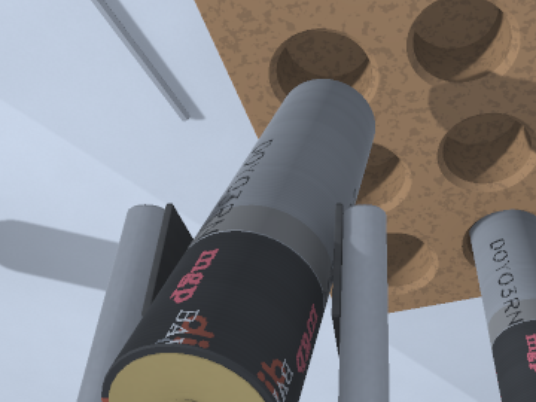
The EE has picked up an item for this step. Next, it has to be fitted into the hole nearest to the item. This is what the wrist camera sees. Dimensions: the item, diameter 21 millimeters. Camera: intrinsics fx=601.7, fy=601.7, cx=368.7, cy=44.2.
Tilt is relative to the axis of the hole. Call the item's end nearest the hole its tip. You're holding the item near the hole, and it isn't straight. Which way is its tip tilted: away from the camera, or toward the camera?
away
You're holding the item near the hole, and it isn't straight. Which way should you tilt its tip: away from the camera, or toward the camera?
toward
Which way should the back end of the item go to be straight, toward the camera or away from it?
Away from the camera, by 9°.
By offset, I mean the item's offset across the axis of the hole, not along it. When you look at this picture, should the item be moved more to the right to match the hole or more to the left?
left
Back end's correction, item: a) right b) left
a
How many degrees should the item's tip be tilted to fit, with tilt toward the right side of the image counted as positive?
-9°
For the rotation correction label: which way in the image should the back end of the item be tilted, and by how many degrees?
Right, 9°
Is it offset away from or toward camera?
Toward
